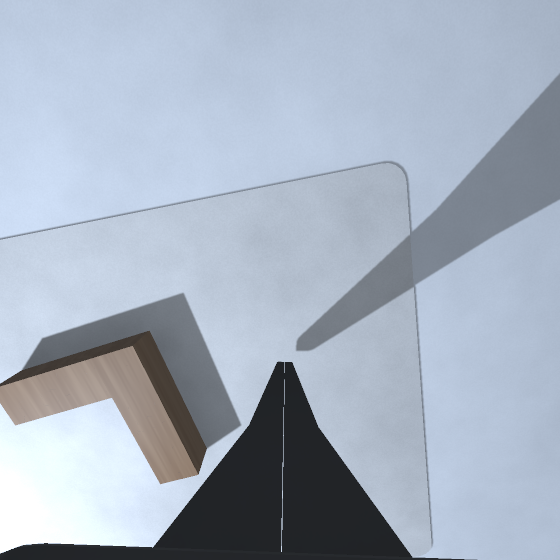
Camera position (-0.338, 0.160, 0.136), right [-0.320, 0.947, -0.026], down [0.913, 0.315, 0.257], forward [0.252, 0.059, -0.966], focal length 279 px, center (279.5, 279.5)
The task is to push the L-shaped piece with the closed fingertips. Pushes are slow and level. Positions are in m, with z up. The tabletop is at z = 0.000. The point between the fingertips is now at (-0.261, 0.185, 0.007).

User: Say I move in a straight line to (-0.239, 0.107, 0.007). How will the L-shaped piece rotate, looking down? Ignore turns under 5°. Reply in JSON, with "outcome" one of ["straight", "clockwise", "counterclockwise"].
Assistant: {"outcome": "counterclockwise"}
